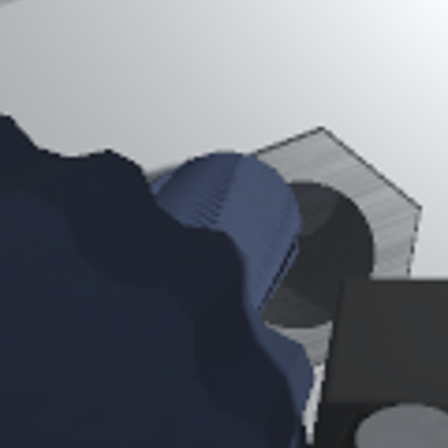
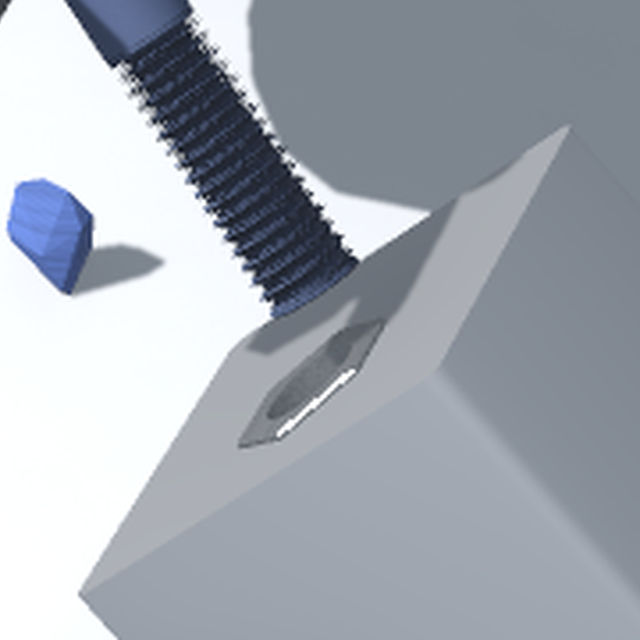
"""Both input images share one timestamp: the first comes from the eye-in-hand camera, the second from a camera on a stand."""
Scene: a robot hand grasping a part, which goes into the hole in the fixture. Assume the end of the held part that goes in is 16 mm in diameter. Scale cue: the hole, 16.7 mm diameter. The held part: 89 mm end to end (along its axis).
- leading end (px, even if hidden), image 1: (227, 224)
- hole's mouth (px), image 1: (300, 255)
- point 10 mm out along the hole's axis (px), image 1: (304, 274)
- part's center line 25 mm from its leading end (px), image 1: (174, 276)
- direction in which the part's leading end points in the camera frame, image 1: [0.00, -0.05, 1.00]
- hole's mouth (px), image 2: (309, 380)
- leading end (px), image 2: (317, 290)
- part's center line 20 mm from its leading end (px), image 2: (242, 177)
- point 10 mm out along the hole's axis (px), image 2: (265, 329)
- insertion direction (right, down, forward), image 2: [0.66, 0.75, 0.06]
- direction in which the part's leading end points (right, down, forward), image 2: [0.55, 0.83, -0.05]
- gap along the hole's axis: 9.2 mm
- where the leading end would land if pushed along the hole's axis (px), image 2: (357, 336)
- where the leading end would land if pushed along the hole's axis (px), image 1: (228, 209)
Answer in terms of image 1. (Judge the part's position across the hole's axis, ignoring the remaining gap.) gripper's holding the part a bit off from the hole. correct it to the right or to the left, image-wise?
to the right
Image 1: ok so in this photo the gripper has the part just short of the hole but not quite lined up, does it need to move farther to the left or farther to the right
farther to the right
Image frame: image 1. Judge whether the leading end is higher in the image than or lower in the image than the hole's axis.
higher
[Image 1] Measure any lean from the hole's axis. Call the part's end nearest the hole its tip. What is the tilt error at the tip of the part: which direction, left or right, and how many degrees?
Right, 10°
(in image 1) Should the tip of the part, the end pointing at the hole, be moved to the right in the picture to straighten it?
No
